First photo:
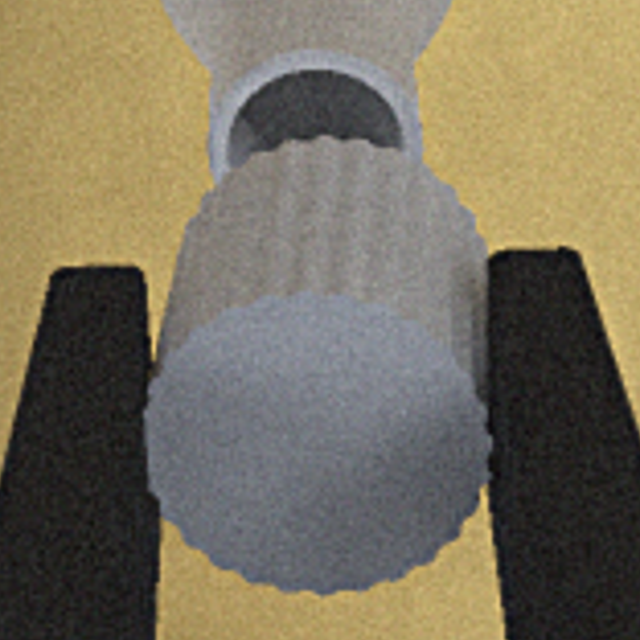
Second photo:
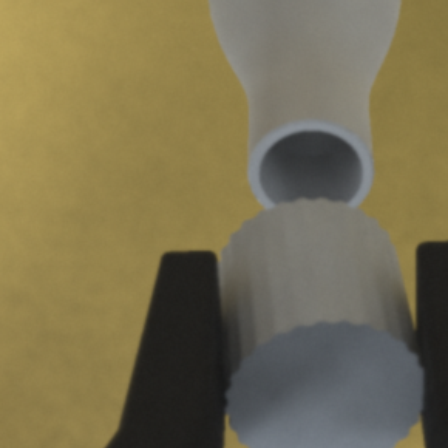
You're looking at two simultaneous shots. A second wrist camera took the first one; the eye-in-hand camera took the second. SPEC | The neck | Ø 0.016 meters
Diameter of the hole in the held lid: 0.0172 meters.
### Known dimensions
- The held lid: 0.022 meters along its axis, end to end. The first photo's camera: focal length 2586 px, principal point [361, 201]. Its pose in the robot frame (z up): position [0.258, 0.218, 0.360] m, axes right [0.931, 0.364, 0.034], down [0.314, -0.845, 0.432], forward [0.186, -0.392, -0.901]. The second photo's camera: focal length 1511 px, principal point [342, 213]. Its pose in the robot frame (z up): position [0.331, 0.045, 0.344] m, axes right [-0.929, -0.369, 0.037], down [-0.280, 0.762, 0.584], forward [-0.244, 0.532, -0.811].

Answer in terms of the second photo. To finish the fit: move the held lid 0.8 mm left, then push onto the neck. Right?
No. That move goes the wrong way. Swing the held lid's tail end 4 degrees left, pivoting on its leading end. Shift the held lid 0.8 mm right. Then push it straight on.

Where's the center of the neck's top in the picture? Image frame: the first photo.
[315, 151]

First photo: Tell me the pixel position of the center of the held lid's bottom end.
[333, 279]

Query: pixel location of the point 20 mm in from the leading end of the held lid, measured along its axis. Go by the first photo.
[316, 434]

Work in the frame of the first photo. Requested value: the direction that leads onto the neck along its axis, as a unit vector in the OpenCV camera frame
[-0.03, -0.43, 0.90]

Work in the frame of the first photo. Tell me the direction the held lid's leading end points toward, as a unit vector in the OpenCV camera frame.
[0.04, -0.44, 0.90]

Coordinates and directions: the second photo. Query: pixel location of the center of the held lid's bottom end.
[307, 273]

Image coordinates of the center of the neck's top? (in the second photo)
[311, 174]

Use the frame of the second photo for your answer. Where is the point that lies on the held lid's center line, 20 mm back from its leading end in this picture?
[325, 389]

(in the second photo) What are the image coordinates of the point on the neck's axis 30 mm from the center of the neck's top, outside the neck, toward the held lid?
[316, 327]

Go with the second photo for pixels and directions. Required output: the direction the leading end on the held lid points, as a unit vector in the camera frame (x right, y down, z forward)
[-0.11, -0.58, 0.81]

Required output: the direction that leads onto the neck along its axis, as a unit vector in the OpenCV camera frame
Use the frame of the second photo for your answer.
[-0.04, -0.58, 0.81]

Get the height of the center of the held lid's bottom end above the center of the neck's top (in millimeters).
20.4 mm

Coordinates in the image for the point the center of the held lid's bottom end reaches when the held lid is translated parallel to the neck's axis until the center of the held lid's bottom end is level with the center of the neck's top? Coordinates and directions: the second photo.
[304, 173]

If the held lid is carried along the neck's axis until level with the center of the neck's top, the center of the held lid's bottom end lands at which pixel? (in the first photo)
[327, 152]

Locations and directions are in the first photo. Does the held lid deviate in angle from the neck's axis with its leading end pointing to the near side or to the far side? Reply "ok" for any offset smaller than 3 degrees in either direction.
ok
